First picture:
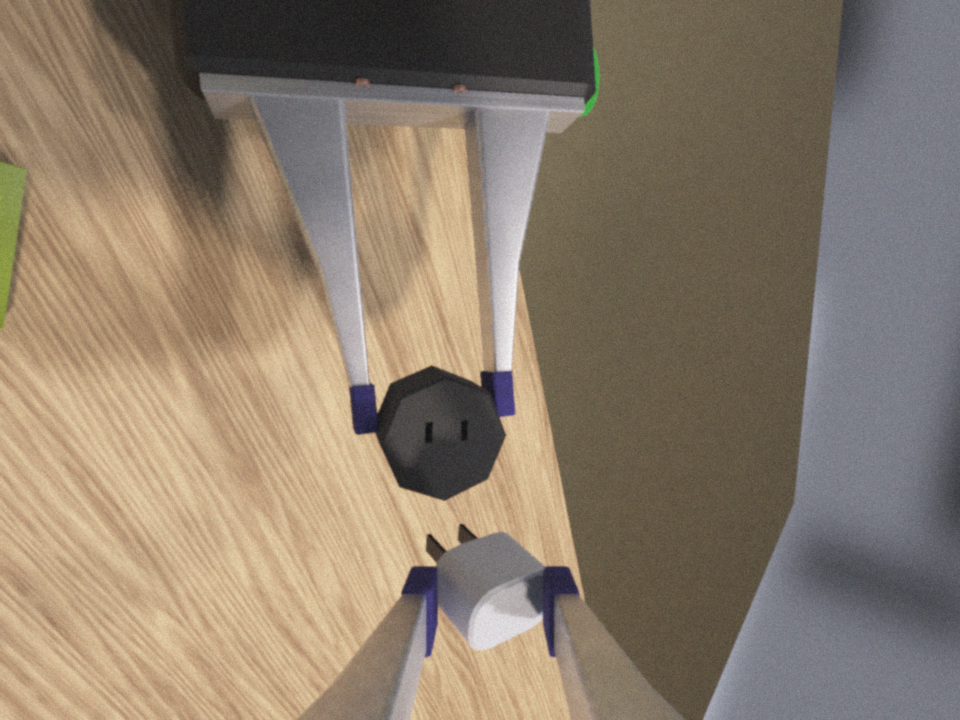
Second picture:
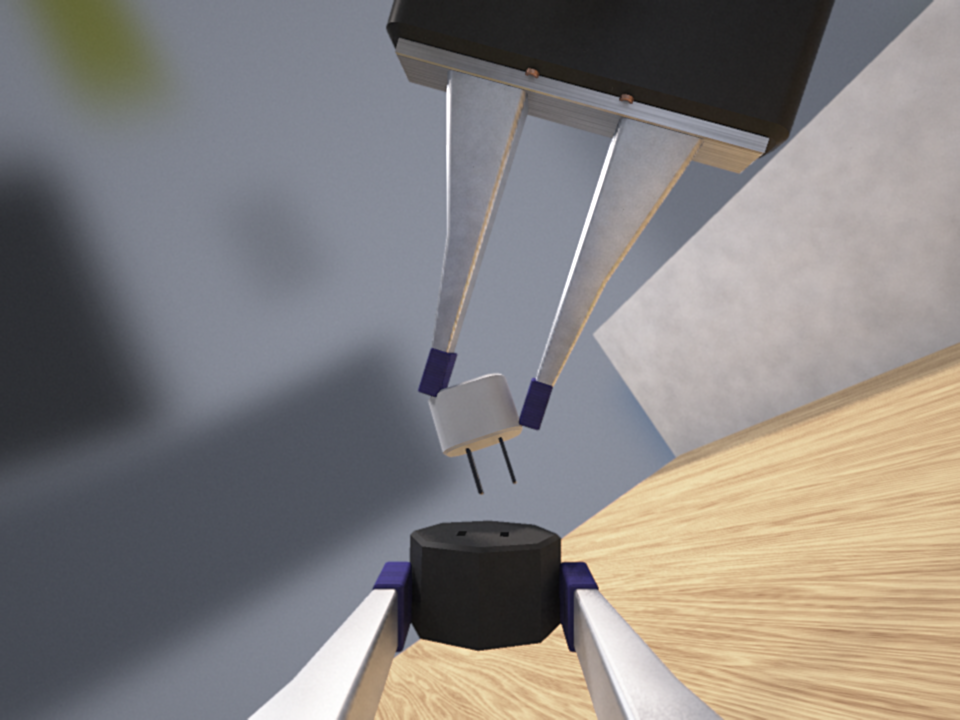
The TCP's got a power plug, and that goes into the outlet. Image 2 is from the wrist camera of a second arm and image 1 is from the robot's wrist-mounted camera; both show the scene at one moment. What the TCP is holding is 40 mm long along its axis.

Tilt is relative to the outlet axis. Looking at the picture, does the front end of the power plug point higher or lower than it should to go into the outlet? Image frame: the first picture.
higher
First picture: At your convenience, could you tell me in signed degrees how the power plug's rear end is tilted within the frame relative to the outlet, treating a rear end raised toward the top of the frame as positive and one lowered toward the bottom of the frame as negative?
-10°
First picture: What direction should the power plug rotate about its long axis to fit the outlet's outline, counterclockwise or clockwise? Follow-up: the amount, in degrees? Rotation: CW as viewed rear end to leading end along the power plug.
0°
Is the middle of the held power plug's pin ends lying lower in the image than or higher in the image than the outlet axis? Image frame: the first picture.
Lower
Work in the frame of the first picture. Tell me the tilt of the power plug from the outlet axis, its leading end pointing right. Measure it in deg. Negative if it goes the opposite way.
-18
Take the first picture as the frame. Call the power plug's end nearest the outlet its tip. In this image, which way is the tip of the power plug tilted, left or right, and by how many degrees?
Left, 18 degrees
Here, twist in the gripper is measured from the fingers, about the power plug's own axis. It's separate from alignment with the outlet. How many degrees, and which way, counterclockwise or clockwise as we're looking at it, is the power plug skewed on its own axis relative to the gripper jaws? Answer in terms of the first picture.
7 degrees clockwise
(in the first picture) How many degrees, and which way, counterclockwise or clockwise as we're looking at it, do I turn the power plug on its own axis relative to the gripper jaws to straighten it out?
7 degrees counterclockwise
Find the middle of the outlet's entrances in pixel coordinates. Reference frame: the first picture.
(446, 431)
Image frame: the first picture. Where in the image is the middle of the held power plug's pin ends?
(443, 536)
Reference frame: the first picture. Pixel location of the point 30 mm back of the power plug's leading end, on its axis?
(495, 590)
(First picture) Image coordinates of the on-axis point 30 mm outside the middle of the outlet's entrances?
(469, 458)
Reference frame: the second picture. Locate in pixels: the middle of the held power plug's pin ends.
(498, 488)
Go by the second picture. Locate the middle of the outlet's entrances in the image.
(483, 533)
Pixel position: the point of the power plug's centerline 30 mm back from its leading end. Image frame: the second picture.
(474, 411)
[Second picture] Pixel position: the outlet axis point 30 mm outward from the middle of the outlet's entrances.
(483, 432)
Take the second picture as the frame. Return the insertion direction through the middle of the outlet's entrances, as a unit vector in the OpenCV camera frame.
[-0.01, 0.99, -0.12]
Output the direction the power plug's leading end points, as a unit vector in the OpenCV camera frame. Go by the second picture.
[0.30, 0.91, -0.30]
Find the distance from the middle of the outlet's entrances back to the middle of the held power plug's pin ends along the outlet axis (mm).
9.7 mm
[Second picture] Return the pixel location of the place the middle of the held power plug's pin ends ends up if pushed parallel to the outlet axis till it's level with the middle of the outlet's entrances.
(498, 516)
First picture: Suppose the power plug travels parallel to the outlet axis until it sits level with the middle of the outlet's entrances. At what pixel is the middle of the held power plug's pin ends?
(437, 523)
